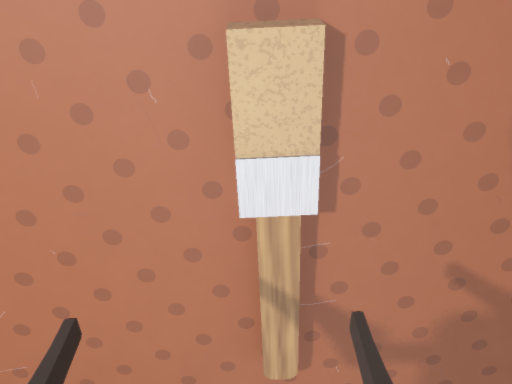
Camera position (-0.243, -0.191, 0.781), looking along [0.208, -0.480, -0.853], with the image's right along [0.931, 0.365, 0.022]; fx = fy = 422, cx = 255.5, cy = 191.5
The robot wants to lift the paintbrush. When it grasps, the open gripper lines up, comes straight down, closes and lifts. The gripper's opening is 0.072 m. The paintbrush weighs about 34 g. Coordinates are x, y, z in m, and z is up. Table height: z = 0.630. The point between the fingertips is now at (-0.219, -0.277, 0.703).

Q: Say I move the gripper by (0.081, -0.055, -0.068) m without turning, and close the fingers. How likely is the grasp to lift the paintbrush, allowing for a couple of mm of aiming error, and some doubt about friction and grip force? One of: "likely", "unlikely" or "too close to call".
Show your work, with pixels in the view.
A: Open fingertips: (270, 326) and (412, 323)
Their height above the table: 0.005 m
Way in: a finger hits the paintbrush at (266, 341).
Answer: unlikely
